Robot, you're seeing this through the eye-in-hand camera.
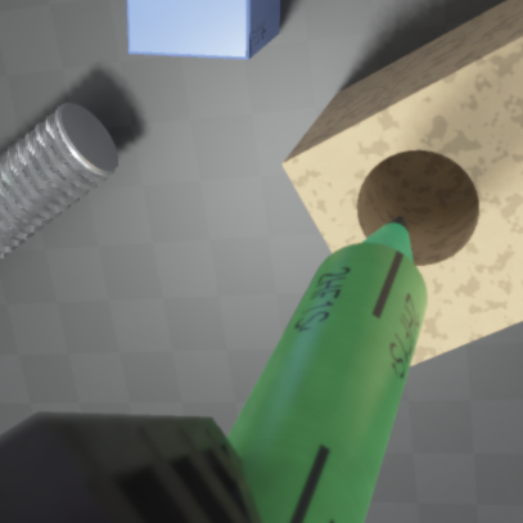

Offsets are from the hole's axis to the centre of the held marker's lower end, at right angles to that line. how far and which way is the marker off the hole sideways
2 mm left
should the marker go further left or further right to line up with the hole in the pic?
further right
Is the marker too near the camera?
No
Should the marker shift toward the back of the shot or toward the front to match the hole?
Toward the front
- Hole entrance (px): (417, 209)
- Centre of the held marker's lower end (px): (400, 220)
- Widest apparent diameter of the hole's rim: 123 px
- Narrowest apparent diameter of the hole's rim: 115 px
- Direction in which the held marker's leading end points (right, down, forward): [0.30, -0.44, 0.84]
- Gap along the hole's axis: 1 mm
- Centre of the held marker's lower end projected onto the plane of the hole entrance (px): (401, 218)
